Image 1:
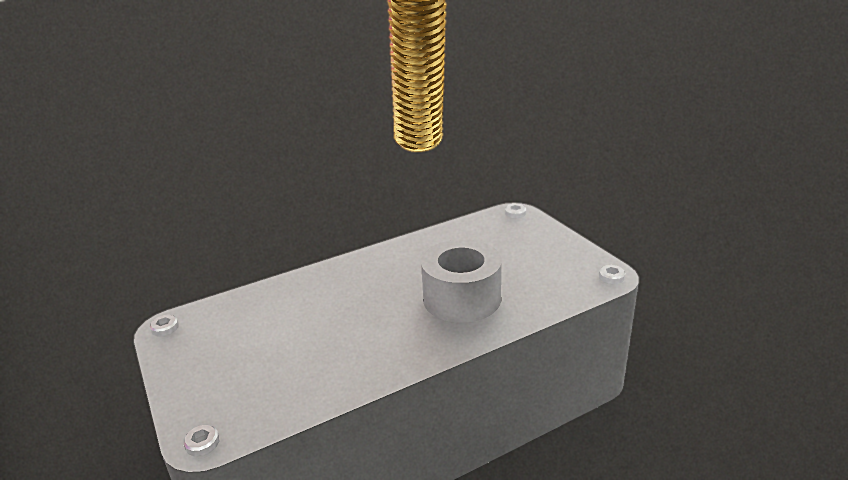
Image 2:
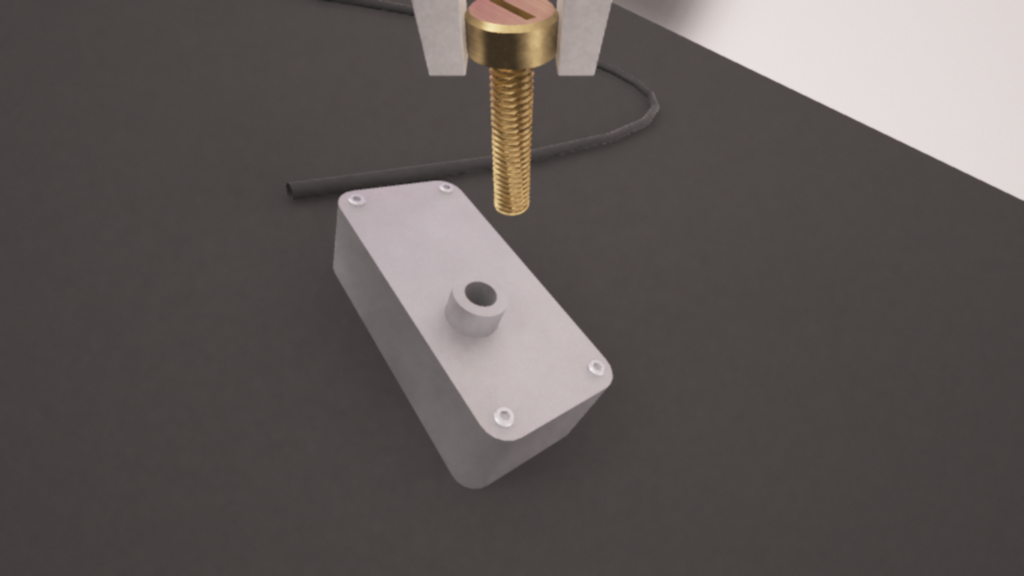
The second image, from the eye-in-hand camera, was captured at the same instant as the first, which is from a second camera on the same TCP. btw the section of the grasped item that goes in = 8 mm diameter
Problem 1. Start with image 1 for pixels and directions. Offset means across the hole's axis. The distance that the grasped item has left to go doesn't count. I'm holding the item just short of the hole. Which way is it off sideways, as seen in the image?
Left.
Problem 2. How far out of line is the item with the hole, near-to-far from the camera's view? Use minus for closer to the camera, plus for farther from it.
+1 mm
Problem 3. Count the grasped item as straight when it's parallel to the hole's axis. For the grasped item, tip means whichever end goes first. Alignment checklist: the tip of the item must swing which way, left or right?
right
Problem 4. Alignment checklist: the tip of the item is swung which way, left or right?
left
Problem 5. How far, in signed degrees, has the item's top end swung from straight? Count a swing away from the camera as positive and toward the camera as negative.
-19°
